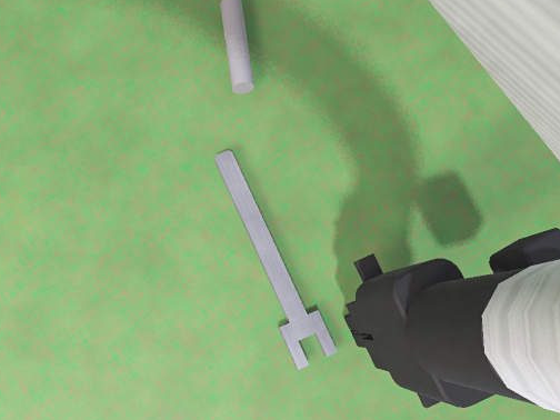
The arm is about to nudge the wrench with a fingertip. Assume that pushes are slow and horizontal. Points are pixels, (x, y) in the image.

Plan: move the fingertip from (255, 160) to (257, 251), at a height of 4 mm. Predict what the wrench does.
It slides, and turns counterclockwise by about 15° (seen from above).
